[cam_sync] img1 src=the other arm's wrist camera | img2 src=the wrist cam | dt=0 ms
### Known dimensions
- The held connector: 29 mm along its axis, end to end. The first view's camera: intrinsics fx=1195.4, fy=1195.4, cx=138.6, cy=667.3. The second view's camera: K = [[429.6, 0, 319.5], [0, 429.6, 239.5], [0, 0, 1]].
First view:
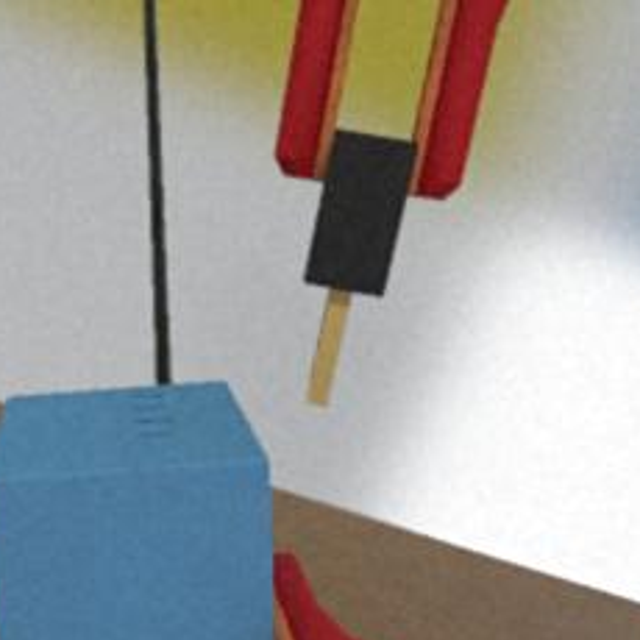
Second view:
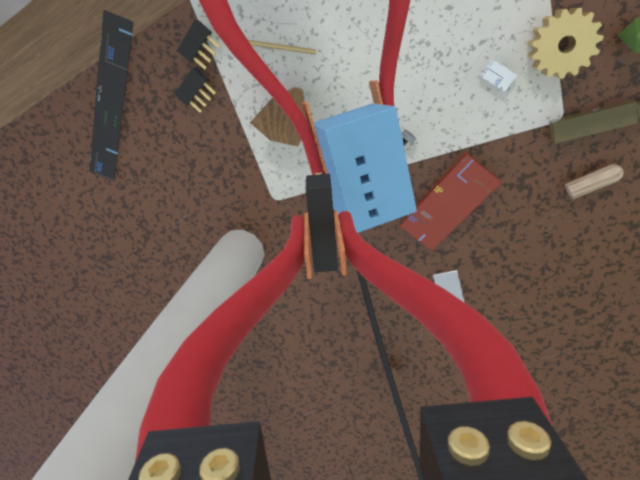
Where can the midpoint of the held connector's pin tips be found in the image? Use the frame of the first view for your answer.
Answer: (317, 390)

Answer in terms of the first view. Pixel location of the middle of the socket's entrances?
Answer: (151, 411)

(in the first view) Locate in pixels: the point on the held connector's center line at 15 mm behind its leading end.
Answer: (345, 266)

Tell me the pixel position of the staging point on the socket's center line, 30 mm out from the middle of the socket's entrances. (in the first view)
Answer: (135, 154)

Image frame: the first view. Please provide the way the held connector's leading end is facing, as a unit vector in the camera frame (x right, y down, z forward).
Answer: [-0.17, 0.91, 0.37]

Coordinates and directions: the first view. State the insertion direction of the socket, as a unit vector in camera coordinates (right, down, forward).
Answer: [0.07, 0.91, 0.40]

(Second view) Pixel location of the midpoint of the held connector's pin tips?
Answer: (321, 203)

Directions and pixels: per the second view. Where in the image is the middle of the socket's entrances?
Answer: (367, 188)

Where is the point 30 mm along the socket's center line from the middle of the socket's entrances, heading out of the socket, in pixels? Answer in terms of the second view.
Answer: (394, 206)

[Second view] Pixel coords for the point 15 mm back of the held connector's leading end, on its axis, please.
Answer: (321, 217)

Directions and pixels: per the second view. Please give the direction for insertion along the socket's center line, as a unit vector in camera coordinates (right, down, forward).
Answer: [-0.23, -0.34, 0.91]

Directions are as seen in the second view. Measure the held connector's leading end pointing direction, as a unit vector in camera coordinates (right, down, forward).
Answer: [-0.01, -0.42, 0.91]

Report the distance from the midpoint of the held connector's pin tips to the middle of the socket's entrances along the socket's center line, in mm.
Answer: 1

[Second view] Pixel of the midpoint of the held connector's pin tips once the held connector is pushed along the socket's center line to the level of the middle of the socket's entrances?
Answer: (320, 202)

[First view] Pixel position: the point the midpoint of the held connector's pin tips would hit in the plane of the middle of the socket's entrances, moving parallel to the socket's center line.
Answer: (317, 400)

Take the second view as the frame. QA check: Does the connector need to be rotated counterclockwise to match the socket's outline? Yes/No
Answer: Yes

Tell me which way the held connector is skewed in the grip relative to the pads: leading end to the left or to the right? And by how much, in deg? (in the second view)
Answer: 1° right

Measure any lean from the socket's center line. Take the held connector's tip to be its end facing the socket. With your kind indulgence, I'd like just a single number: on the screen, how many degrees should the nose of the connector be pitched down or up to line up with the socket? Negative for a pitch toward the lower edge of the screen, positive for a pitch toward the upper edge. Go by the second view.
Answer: -5°

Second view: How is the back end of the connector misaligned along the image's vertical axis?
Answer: Tilted down

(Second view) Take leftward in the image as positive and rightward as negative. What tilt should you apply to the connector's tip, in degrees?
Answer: 13°

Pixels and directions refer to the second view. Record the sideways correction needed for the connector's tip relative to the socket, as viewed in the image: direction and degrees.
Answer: Left, 13°

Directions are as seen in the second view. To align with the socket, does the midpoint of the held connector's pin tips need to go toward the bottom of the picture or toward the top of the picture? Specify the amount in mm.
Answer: 5 mm up

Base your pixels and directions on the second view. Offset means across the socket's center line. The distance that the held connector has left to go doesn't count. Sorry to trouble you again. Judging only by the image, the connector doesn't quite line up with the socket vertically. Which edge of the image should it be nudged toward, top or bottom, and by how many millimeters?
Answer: Top, 5 mm

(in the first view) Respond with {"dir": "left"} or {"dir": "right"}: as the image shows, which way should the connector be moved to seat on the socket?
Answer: {"dir": "left"}
